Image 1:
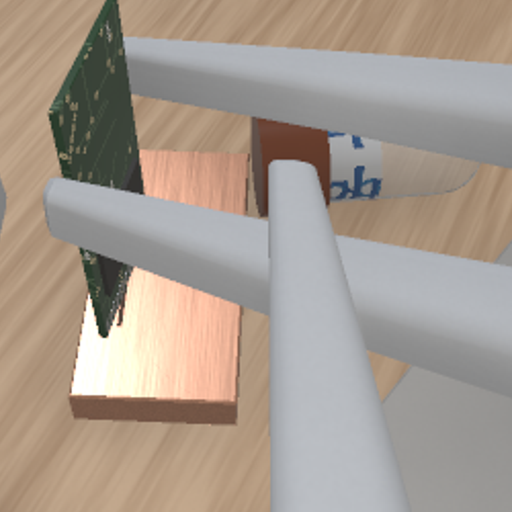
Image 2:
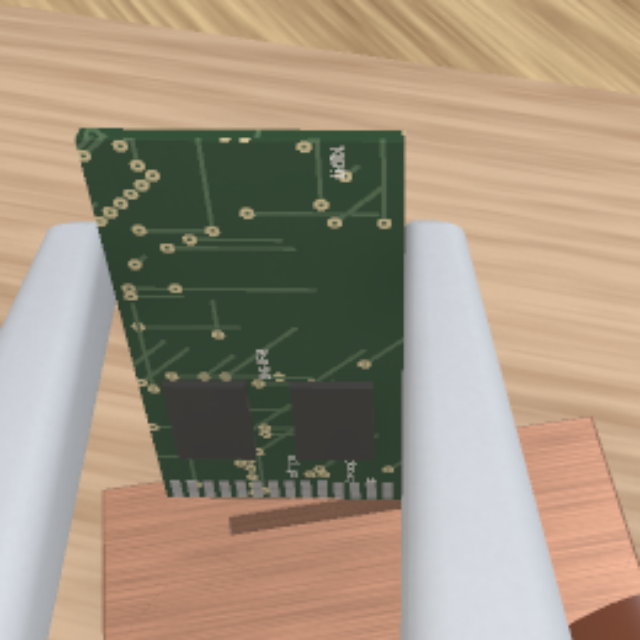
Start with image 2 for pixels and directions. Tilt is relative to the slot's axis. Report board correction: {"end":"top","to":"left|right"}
{"end":"top","to":"left"}
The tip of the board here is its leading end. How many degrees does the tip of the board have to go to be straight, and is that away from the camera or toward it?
2°, away from the camera
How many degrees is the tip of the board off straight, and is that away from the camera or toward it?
2°, toward the camera
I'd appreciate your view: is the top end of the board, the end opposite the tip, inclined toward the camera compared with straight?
No
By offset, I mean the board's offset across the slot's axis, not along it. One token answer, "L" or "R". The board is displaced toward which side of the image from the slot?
L
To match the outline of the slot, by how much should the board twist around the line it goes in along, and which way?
Anticlockwise, 10°.
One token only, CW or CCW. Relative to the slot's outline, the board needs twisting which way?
CCW
